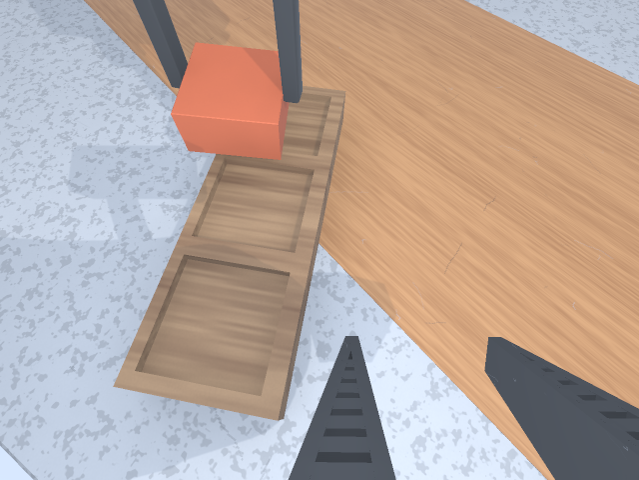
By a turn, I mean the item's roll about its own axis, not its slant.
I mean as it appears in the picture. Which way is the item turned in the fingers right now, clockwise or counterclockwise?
counterclockwise
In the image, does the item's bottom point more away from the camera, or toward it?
away
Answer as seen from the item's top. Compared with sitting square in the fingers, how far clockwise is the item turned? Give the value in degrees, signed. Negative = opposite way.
-6
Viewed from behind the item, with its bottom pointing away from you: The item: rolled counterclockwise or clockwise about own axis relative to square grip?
counterclockwise
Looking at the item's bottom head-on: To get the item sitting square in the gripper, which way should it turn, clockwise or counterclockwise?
counterclockwise
